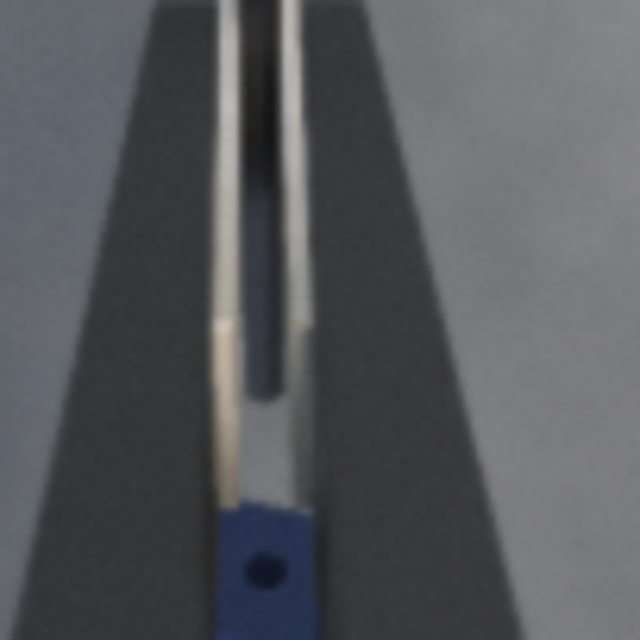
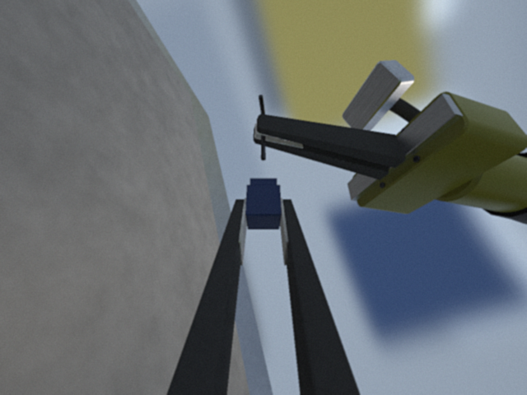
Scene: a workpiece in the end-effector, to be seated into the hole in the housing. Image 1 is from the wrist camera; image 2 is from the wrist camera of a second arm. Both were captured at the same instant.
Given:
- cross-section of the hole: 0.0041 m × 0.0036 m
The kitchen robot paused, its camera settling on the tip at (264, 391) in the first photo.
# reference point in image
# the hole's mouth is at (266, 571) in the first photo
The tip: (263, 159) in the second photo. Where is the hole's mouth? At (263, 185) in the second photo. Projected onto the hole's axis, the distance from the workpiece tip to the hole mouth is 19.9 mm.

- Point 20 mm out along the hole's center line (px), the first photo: (263, 390)
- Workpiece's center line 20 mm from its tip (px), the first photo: (262, 182)
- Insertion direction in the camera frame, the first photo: [0.01, 0.87, 0.50]
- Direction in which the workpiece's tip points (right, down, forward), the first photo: [0.01, 0.87, 0.50]
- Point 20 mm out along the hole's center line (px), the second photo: (263, 159)
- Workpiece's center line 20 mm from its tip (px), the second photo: (263, 136)
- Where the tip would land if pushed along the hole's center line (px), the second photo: (263, 185)
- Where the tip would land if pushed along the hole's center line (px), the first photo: (266, 570)
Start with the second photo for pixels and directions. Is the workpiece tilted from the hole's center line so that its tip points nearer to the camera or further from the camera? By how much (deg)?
0°
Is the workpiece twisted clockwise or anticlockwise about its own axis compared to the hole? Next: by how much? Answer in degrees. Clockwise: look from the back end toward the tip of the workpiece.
Hard to tell from this view: probably between 37° clockwise and 2° anticlockwise. A closer look or another angle would help.
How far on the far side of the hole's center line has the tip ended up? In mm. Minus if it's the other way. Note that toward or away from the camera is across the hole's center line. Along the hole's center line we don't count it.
0
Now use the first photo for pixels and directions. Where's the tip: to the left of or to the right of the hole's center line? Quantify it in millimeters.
0 mm
